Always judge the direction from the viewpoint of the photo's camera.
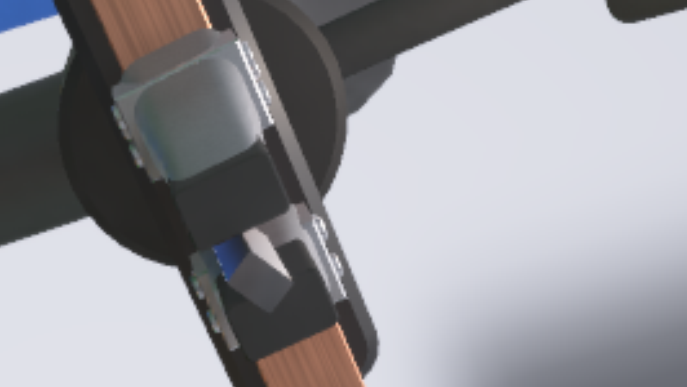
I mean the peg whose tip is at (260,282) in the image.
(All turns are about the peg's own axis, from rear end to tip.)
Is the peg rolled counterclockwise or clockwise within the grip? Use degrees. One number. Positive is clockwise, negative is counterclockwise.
-29.0
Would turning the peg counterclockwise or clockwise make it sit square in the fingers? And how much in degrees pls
clockwise, 29.0 deg
